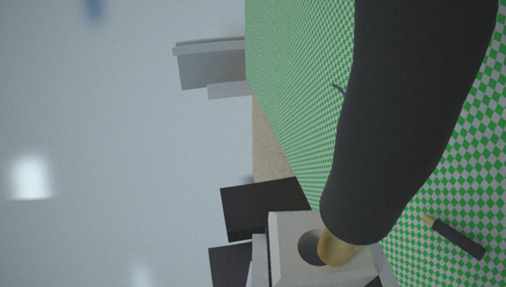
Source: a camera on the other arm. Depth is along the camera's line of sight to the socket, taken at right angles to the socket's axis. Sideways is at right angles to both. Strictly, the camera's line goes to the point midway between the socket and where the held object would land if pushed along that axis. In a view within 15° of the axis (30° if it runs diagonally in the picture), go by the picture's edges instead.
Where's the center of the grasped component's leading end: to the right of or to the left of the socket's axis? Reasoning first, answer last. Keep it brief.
Tip at (335, 249), socket at (318, 247)
Gap along the axis ≈ 0.5 mm
Pushed straight in, it lands at (334, 250)
Its miss has a component of 16.1 px right
Scale that way ≈ 4.08 px/mm
Offset = 16.1 / 4.08 = 3.9 mm
Answer: Right
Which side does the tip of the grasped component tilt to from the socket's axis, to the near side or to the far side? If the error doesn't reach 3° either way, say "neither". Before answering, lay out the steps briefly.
Tip at (335, 249)
30 mm back along its center line: (380, 162)
If it were straight, that would be at (387, 152)
The difference has a component of 10.9 px to the near side
At about 4.12 px/mm, that's 10.9 / 4.12 = 2.6 mm
Its tail end leans asin(2.6 / 30) = 5° that way, so its tip points to the far side
Answer: Far side
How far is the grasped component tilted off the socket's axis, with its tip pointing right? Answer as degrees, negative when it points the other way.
+1
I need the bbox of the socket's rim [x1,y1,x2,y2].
[297, 229, 338, 266]
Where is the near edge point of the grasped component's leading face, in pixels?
(327, 264)
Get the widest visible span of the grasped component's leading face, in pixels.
35
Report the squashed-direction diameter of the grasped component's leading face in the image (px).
33
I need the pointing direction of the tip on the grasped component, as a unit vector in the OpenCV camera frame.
[0.07, 0.74, 0.67]
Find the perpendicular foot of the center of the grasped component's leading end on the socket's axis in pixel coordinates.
(318, 246)
